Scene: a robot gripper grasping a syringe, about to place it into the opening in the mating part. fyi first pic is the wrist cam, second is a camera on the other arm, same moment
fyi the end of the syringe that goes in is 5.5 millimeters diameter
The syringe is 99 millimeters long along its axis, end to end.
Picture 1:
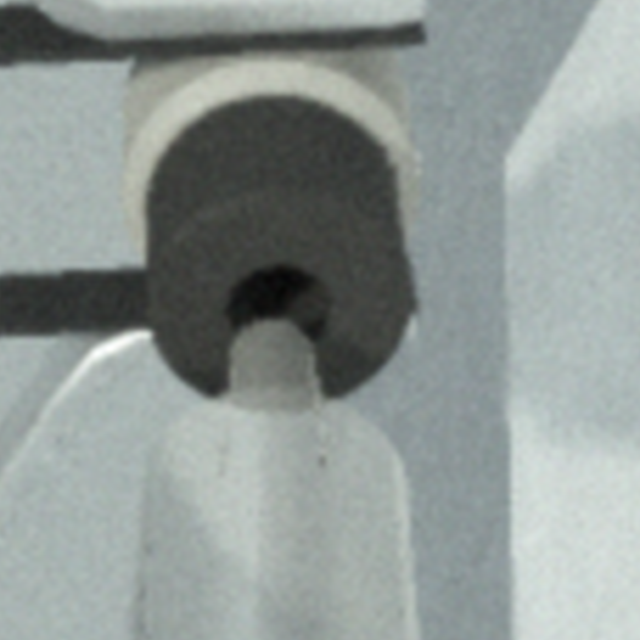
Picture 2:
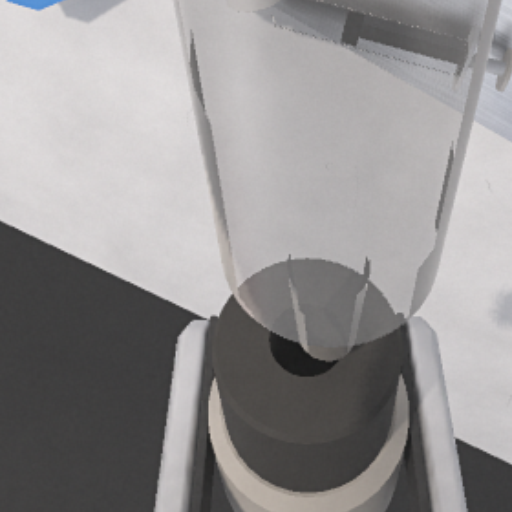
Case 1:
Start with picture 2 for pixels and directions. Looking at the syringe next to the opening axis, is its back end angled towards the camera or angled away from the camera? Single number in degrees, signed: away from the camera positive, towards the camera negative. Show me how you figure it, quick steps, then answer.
Tip at x=327, y=331
20 mm back along its center line: x=330, y=167
If it were straight, that would be at x=331, y=157
The difference has a component of 10.1 px towards the camera
At about 13.65 px/mm, that's 10.1 / 13.65 = 0.7 mm
Its back end leans asin(0.7 / 20) = 2° that way, so its tip points away from the camera
Final answer: -2

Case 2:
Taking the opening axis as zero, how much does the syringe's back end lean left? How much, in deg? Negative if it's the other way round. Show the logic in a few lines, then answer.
Tip at x=327, y=331
20 mm back along its center line: x=330, y=167
If it were straight, that would be at x=331, y=157
The difference has a component of 0.4 px left
At about 17.88 px/mm, that's 0.4 / 17.88 = 0.0 mm
Its back end leans asin(0.0 / 20) = 0° that way
Final answer: 0

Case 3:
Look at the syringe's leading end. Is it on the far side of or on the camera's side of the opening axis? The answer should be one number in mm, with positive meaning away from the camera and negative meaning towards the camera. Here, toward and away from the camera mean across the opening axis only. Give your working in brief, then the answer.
Picture 2: tip at x=327, y=331, opening at x=307, y=338
Picture 1: tip at x=273, y=352, opening at x=278, y=310
Let g be the gap along the axis, d the offset away from picture 2's camera, and s the offset to the right in picture 2
s ≈ 1.6 mm
In picture 2 it looks 0.5 mm out along the axis: 0.45 g + 0.89 d - 0.03 s = 0.5
In picture 1 it looks 2.3 mm out along the axis: 0.56 g + 0.05 d + 0.83 s = 2.3
Solving: g = 1.8 mm, d = -0.3 mm
Final answer: -0.3

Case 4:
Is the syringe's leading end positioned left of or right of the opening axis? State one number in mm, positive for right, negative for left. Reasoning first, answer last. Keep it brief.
Tip at x=327, y=331, opening at x=307, y=338
Gap along the axis ≈ 1.9 mm
Pushed straight in, it lands at x=327, y=343
Its miss has a component of 19.9 px right
Scale that way ≈ 12.79 px/mm
Offset = 19.9 / 12.79 = 1.6 mm
Final answer: 1.6
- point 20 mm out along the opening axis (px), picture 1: x=294, y=542
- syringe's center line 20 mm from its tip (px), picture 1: x=272, y=592
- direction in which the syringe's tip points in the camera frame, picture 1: [0.01, -0.68, 0.73]
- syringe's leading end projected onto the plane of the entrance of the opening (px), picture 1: x=271, y=333
